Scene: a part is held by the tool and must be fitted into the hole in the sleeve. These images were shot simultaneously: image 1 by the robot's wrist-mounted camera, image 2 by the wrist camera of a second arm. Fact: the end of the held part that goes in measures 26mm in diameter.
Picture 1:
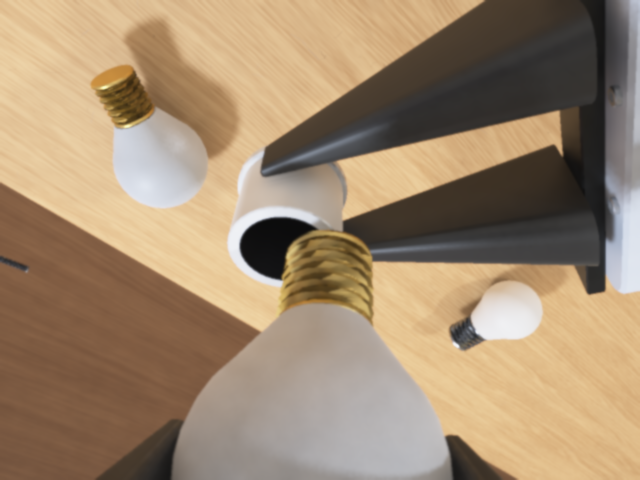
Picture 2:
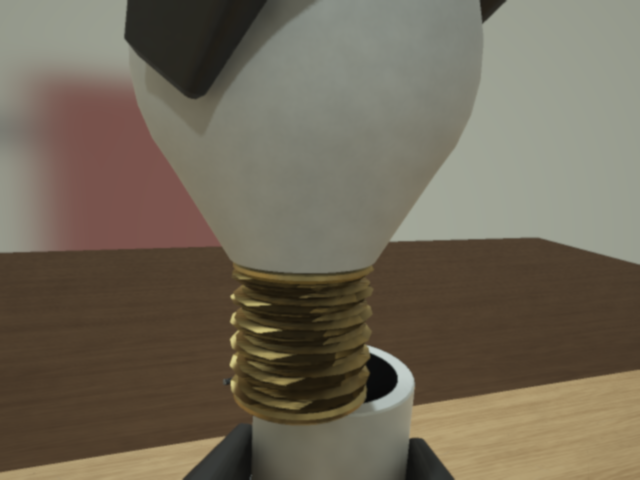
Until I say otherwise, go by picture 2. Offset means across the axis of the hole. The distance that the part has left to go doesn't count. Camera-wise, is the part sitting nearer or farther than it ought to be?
nearer
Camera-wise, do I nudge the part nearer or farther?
farther
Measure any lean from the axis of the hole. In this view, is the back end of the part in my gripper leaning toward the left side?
Yes
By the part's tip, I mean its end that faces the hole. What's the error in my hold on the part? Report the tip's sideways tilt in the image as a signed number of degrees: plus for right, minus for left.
2°
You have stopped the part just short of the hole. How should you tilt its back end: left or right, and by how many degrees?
Right, 2°
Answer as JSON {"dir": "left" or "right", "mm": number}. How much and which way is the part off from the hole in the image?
{"dir": "left", "mm": 6.6}
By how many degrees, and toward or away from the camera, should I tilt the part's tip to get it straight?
3 degrees, away from the camera.
